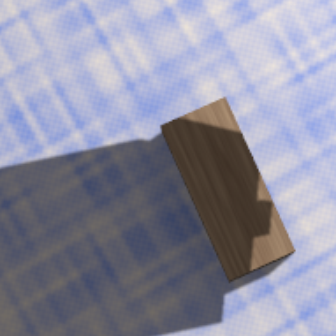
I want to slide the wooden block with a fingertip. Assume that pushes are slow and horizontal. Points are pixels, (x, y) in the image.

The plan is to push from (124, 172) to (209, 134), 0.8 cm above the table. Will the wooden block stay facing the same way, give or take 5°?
No
